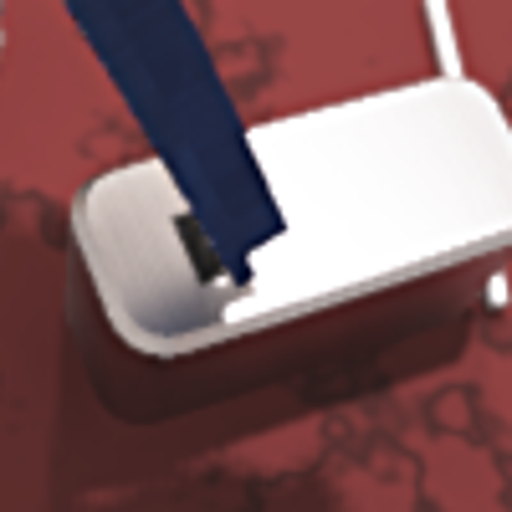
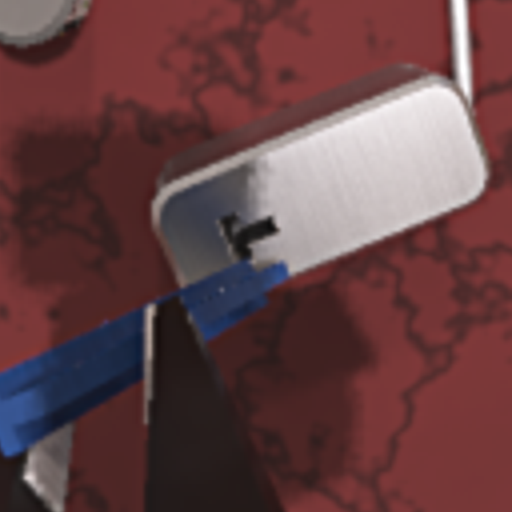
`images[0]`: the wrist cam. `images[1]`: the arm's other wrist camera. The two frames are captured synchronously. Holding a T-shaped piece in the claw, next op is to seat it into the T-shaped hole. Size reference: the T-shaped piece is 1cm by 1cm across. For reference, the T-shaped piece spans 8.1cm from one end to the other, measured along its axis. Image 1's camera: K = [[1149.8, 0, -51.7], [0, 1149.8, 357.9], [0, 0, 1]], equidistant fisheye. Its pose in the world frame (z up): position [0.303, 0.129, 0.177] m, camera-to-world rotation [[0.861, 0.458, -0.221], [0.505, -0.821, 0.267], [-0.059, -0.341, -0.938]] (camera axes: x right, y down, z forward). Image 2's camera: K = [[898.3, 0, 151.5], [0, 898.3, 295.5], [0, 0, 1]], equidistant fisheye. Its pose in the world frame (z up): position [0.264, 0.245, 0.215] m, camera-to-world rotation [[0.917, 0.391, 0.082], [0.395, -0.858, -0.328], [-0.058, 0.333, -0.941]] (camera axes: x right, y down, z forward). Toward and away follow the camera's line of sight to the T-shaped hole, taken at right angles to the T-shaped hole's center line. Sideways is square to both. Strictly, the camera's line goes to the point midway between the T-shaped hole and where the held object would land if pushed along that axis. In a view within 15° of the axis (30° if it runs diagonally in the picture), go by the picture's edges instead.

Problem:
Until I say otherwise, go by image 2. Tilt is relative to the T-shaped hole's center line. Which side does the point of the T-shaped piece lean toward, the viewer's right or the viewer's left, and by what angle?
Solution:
The viewer's right, 24°
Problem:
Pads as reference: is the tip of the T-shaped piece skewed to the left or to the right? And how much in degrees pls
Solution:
right, 19°
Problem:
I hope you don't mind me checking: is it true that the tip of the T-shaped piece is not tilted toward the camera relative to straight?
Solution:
Yes
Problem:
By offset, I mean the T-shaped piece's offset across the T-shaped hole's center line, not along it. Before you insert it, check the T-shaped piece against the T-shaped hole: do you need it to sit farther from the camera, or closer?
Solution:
Closer
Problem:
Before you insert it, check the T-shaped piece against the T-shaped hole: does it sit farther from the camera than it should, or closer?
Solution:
Farther
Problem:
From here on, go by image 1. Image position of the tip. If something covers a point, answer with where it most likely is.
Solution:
[253, 241]
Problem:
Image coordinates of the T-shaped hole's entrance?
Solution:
[221, 238]
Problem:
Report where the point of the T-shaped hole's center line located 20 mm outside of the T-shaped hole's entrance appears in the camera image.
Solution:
[246, 167]
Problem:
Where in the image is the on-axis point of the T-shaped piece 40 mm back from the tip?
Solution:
[147, 43]
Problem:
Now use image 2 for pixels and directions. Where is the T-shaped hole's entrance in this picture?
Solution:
[251, 234]
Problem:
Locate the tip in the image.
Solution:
[266, 277]
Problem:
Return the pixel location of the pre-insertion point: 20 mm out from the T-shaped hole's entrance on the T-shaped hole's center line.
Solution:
[256, 262]
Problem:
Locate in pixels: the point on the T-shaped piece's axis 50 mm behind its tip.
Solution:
[141, 344]
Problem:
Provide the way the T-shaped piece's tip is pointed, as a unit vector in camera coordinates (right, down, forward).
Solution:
[0.49, -0.22, 0.85]
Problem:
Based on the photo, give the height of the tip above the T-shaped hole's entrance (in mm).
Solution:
11.3 mm
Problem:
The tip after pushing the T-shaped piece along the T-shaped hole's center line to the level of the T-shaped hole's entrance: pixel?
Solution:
[263, 260]
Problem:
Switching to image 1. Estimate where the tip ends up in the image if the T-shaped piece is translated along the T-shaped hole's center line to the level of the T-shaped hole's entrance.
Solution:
[238, 277]
